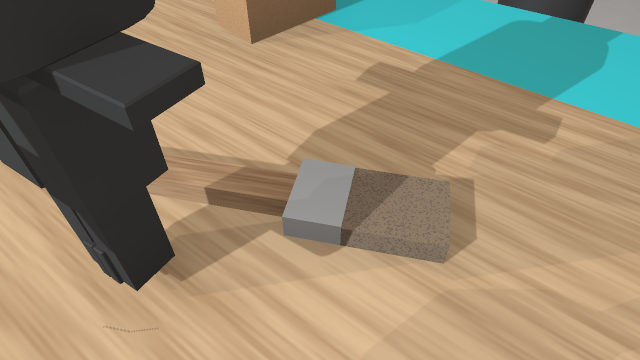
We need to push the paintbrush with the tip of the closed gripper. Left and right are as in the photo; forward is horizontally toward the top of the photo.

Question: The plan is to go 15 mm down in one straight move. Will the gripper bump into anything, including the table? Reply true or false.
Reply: true
